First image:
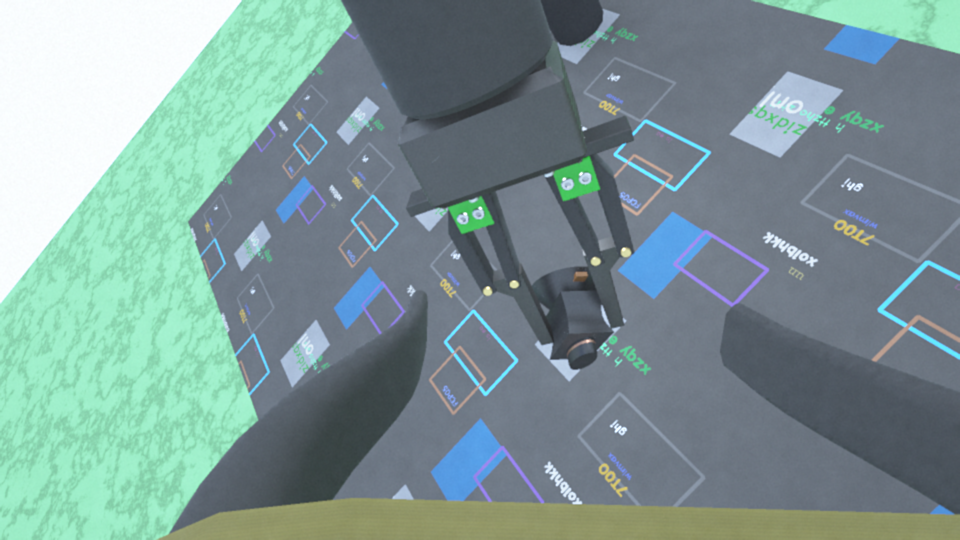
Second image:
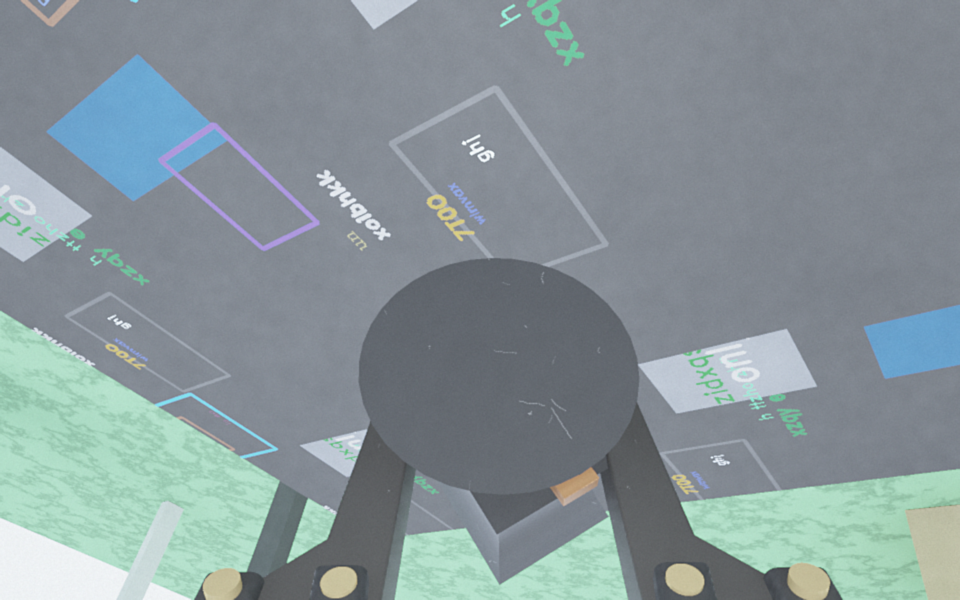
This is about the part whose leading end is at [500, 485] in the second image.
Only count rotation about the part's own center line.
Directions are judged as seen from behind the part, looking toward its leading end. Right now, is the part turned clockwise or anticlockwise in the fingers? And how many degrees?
31° anticlockwise
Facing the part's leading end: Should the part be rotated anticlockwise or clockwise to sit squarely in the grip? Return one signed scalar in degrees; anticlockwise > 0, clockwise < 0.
31
